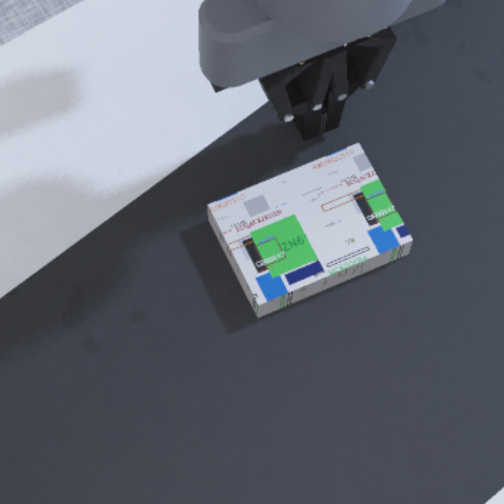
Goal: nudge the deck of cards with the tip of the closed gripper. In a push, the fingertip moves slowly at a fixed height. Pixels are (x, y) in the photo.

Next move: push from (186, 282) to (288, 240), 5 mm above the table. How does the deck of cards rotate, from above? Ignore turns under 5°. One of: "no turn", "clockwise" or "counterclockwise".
no turn

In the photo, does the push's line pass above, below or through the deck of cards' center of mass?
Through it

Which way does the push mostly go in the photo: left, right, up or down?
right
